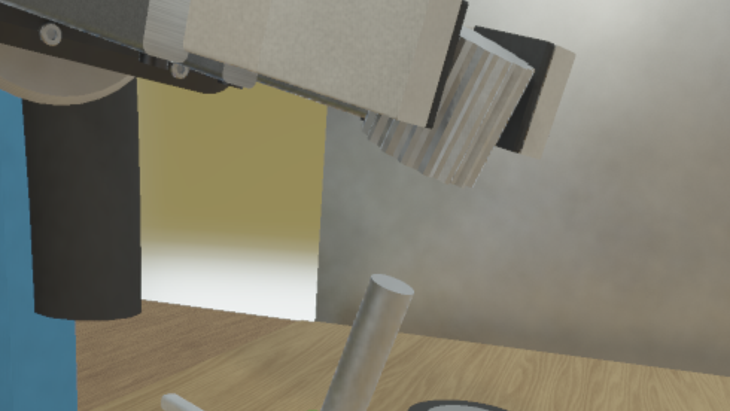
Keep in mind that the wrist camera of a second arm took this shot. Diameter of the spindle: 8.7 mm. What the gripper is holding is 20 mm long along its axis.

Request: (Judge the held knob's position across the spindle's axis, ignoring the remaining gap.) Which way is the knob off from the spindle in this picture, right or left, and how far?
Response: Left, 4 mm
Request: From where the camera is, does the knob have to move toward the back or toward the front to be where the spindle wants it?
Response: back
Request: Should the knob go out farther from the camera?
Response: Yes
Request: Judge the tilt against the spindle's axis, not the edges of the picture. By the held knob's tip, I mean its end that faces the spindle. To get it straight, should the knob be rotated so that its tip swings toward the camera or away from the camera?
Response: Toward the camera
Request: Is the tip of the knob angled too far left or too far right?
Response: Too far left
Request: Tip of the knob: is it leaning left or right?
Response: Left.
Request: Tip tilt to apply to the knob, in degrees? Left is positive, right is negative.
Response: -5°
